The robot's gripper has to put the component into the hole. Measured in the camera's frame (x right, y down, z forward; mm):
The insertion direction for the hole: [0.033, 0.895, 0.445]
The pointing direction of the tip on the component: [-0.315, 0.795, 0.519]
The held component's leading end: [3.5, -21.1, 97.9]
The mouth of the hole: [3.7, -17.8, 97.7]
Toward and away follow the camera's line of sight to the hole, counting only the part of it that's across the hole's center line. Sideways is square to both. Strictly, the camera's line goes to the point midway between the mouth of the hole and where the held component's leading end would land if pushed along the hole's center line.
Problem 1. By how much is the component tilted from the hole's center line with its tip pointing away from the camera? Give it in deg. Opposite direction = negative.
+6
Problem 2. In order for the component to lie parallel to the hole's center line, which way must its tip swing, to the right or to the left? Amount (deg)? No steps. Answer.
Right, 20 degrees
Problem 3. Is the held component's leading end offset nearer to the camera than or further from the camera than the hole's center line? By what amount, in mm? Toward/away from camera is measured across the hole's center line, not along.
Further, 1.6 mm
